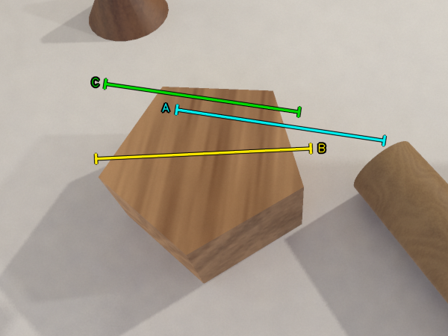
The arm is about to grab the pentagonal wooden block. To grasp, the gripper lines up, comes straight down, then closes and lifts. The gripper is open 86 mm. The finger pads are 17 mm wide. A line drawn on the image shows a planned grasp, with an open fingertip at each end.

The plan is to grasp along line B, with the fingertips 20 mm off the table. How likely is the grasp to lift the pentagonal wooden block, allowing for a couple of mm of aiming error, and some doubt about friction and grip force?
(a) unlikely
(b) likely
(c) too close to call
b
